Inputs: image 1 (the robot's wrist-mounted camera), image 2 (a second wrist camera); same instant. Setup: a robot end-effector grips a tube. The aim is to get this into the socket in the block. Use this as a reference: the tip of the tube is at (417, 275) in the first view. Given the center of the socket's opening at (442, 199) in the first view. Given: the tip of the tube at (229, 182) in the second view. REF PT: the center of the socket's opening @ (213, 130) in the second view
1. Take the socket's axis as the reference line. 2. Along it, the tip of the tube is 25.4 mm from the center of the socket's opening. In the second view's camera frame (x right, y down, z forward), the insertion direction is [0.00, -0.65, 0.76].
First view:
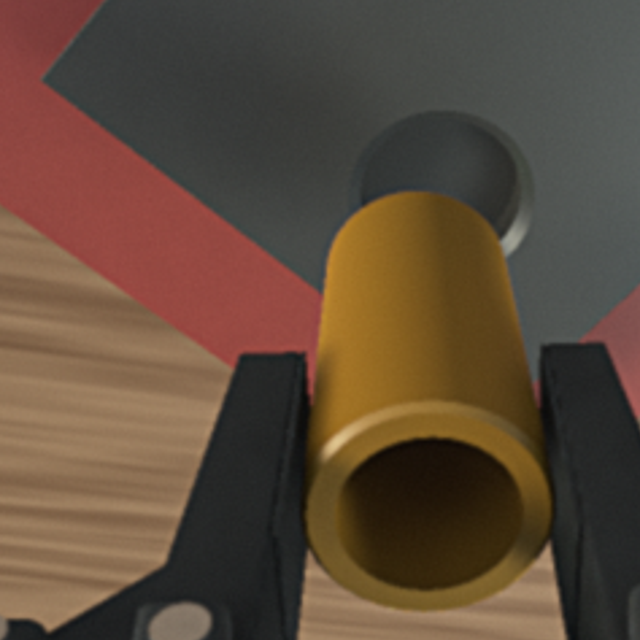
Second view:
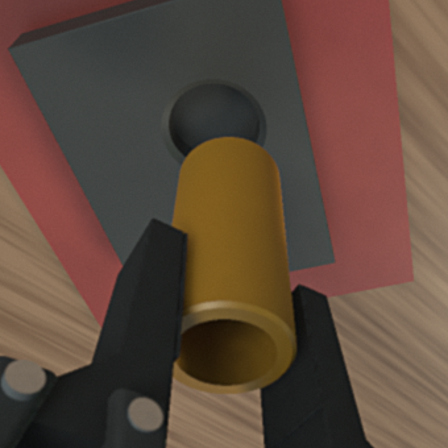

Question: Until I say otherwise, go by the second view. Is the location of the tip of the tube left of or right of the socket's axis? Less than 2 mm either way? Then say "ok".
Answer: right

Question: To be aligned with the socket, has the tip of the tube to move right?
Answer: no
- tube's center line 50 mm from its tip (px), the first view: (427, 477)
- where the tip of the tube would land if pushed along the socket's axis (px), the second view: (230, 135)
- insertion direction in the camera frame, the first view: [-0.08, -0.44, 0.90]
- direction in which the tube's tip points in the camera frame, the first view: [-0.07, -0.42, 0.90]
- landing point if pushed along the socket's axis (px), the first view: (412, 206)

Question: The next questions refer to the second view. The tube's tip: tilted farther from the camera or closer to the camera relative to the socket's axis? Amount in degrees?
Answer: closer, 1.3 deg
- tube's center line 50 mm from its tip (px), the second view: (226, 327)

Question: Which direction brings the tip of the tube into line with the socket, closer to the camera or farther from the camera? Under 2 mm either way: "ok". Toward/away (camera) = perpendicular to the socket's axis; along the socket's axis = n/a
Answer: ok
